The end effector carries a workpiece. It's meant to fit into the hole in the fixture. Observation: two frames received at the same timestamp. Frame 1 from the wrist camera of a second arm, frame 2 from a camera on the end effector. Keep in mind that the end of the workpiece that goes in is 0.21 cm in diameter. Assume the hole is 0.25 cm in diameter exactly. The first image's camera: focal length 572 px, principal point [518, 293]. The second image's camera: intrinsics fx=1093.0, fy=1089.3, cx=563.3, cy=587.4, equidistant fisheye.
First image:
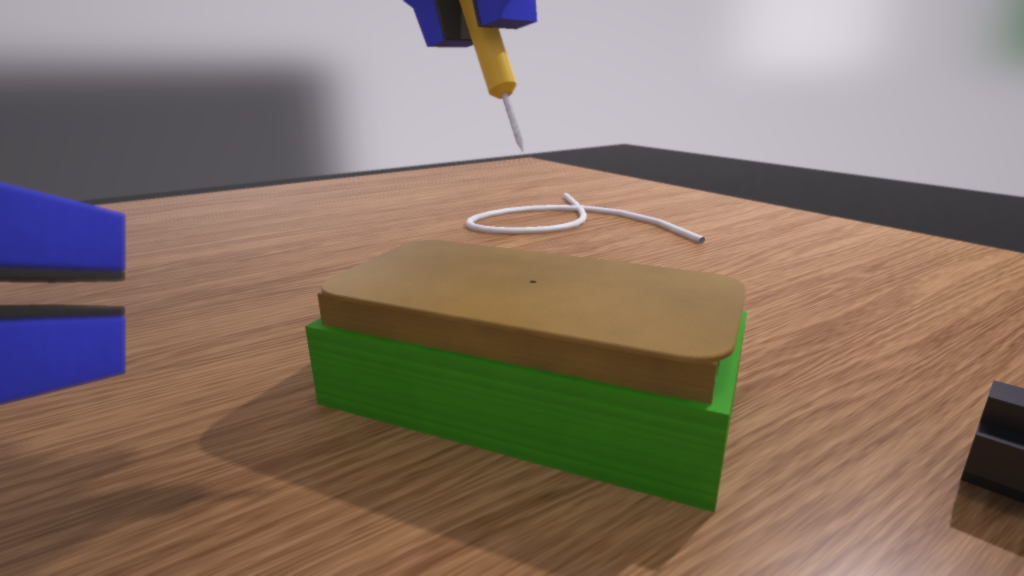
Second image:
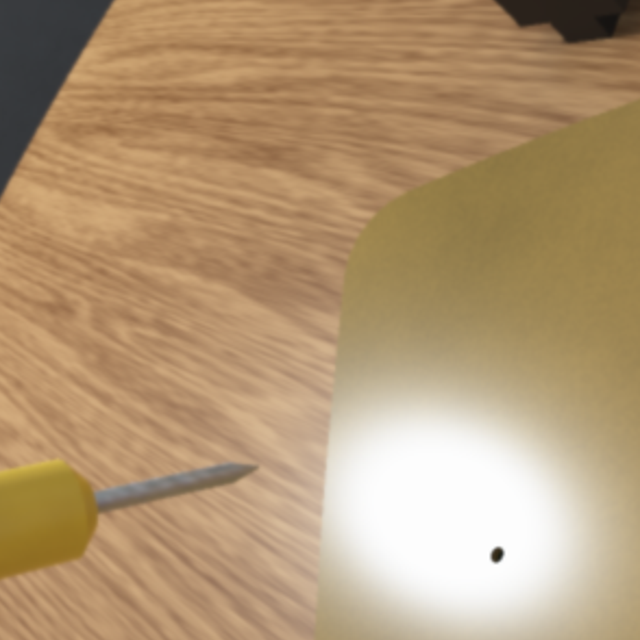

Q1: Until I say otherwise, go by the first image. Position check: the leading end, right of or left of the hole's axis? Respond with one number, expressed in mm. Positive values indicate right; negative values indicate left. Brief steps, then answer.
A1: Leading end at [522, 151], hole at [532, 281]
Gap along the axis ≈ 43.5 mm
Pushed straight in, it lands at [523, 282]
Its miss has a component of 9.3 px left
Scale that way ≈ 2.94 px/mm
Offset = 9.3 / 2.94 = 3.2 mm
Final answer: -3.2
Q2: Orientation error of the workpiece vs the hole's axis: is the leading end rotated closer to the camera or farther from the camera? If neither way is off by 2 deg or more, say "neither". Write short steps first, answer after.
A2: If it were straight, the workpiece would be seen about 83° from end-on
It's seen about 106° from end-on
Its tail end leans 106 - 83 = 23° farther from the camera, so its leading end points closer to the camera
Final answer: Closer
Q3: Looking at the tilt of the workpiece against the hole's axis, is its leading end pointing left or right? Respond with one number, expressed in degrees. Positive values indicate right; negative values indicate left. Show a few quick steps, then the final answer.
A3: Leading end at [522, 151]
30 mm back along its center line: [494, 62]
If it were straight, that would be at [522, 47]
The difference has a component of 29.4 px left
At about 3.29 px/mm, that's 29.4 / 3.29 = 8.9 mm
Its tail end leans asin(8.9 / 30) = 17° that way, so its leading end points right
Final answer: 17
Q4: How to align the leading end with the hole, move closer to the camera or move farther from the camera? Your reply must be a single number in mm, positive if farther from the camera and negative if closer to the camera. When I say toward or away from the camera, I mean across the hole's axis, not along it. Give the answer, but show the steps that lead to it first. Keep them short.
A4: The first image: leading end at [522, 151], hole at [532, 281]
The second image: leading end at [258, 467], hole at [497, 554]
Let g be the gap along the axis, d the offset away from the first image's camera, and s the offset to the right in the first image
s ≈ -3.2 mm
In the first image it looks 40.7 mm out along the axis: 0.94 g + 0.35 d = 40.7
In the second image it looks 1.7 mm across the axis (down is positive): 0.79 d - 0.62 s = 1.7
Solving: g = 43.4 mm, d = -0.4 mm
Final answer: 0.4
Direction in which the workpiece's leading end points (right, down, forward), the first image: [0.30, 0.95, -0.05]
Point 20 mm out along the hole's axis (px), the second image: [398, 510]
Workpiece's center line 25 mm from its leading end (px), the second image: [26, 519]
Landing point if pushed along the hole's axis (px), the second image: [506, 573]
